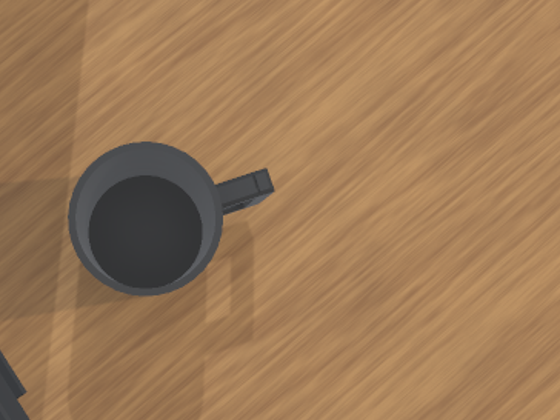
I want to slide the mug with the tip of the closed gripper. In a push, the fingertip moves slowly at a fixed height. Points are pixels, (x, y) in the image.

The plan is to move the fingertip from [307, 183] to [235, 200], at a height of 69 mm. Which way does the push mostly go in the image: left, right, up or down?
left

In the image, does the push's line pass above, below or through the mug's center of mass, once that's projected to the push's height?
Through it

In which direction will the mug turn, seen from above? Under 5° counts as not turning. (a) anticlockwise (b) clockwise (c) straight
c
